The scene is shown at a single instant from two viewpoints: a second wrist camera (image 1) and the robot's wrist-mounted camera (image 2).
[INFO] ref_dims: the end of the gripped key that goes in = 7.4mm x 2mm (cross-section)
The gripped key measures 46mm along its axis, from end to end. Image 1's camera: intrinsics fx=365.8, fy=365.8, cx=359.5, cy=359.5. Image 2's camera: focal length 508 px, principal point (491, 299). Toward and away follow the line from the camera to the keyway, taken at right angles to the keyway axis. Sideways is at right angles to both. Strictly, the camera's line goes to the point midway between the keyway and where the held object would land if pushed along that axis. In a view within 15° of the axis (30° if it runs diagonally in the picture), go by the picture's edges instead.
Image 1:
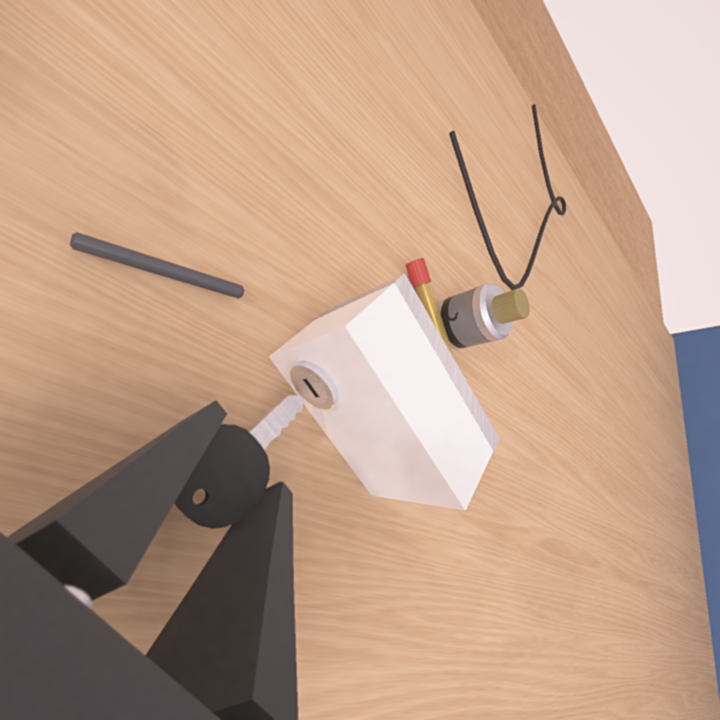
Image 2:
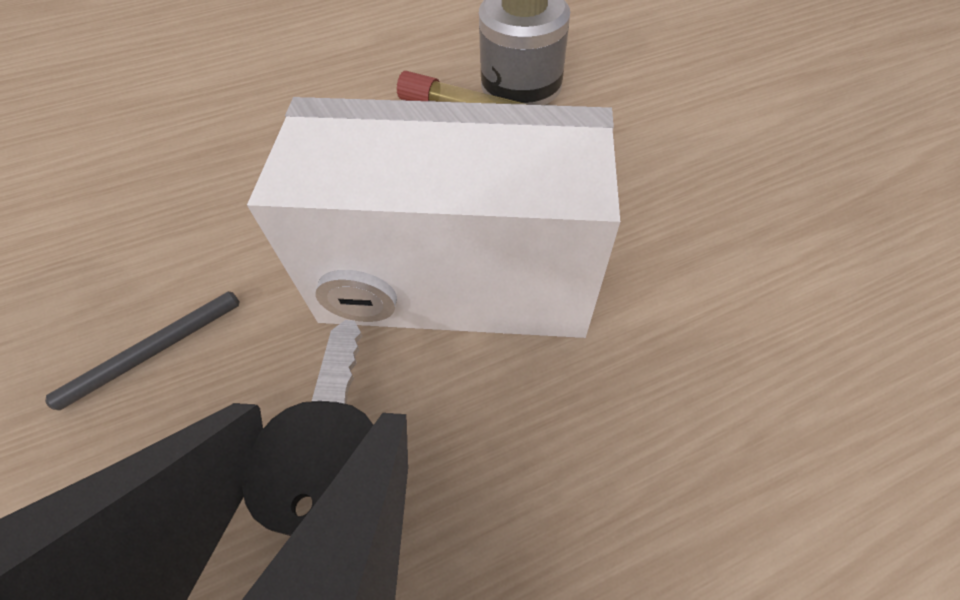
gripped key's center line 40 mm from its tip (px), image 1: (201, 494)
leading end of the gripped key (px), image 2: (350, 322)
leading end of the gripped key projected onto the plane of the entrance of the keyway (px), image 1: (311, 388)
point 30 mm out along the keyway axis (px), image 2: (324, 423)
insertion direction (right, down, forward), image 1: [0.56, -0.57, 0.61]

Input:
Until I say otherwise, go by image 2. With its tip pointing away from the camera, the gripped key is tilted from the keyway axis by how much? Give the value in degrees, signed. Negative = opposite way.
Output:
0.0
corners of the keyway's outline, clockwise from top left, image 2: (337, 298), (370, 300), (373, 306), (340, 304)
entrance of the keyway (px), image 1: (311, 388)
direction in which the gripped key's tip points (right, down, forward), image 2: [0.07, -0.84, 0.54]
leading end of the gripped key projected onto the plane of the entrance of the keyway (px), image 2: (355, 302)
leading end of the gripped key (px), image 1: (300, 398)
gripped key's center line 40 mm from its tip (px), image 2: (305, 501)

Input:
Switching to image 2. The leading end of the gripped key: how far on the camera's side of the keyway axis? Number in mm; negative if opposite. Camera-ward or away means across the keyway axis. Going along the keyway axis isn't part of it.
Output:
0.0

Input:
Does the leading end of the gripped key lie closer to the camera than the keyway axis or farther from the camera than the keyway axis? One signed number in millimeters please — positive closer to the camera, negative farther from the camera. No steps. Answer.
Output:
0.0
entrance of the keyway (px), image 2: (355, 302)

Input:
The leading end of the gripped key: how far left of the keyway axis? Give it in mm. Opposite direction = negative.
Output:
-0.1

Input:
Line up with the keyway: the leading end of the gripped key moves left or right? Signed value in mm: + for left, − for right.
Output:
0.1
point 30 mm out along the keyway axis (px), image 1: (245, 451)
